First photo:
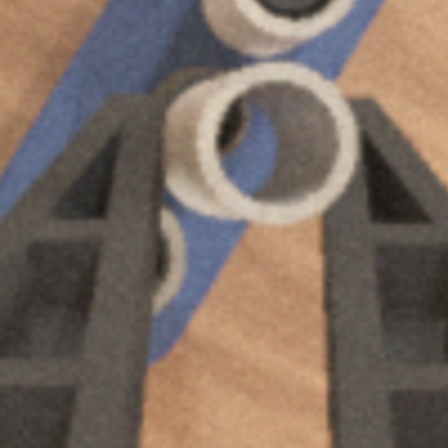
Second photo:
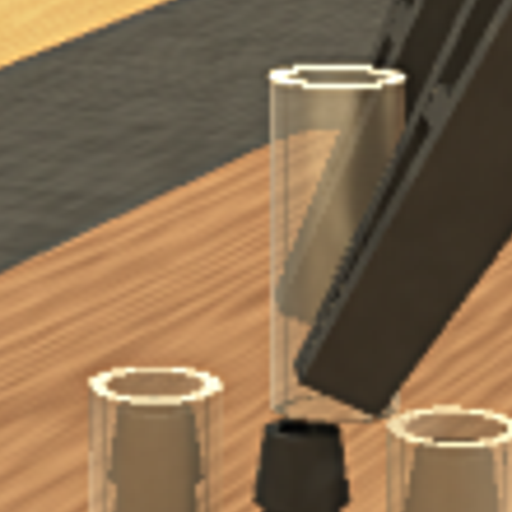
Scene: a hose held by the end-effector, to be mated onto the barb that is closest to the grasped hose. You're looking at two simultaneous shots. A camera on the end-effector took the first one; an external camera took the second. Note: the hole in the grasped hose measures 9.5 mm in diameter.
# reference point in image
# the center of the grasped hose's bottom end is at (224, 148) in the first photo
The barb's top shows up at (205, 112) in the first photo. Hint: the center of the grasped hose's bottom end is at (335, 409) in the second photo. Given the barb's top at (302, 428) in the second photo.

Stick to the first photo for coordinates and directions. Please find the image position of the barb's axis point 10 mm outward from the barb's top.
(213, 109)

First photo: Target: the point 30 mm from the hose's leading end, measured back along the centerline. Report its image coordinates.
(276, 143)

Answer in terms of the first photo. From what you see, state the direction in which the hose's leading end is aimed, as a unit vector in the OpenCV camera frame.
[-0.12, 0.03, 0.99]

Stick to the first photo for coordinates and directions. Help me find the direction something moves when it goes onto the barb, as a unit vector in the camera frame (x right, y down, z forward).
[-0.07, 0.03, 1.00]

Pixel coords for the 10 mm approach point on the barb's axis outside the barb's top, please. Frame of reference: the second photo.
(303, 322)

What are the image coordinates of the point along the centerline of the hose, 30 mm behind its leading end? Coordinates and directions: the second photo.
(337, 81)

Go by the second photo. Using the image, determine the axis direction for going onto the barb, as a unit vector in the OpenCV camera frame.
[-0.02, 0.93, 0.36]

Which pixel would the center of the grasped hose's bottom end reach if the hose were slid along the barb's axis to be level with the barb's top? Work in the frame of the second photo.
(334, 422)

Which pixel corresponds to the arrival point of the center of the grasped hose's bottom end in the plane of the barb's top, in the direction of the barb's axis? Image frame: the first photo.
(223, 148)

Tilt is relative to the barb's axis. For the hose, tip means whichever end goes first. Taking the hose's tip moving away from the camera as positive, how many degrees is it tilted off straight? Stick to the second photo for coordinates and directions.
-3.0°

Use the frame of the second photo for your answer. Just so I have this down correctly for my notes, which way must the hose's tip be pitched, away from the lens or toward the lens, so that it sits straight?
Away

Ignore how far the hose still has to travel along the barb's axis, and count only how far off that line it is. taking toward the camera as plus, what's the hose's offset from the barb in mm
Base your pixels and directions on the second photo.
-2.0 mm

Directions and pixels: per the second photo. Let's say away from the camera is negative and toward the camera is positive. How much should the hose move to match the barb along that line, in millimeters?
+2.0 mm

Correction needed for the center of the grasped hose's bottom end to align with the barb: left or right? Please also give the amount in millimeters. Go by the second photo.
left, 3.0 mm

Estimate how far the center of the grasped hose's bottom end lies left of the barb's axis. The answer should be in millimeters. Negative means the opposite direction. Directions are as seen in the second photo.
-3.0
